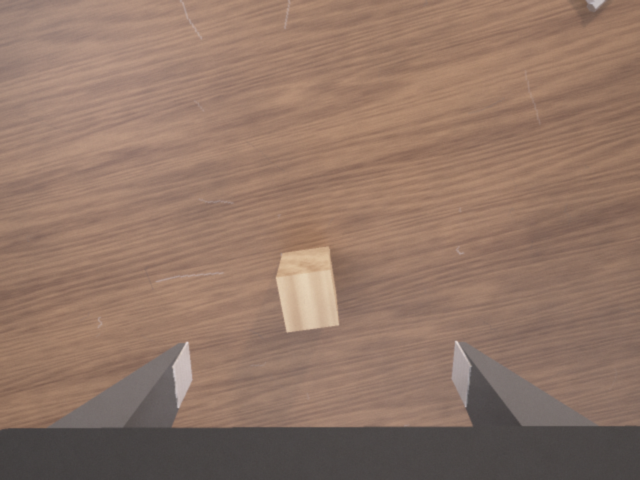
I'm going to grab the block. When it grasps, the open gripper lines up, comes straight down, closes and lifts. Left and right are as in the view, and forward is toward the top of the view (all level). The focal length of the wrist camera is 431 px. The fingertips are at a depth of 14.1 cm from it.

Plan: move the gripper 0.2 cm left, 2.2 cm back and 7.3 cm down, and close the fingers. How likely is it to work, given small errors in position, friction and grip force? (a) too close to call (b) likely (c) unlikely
a
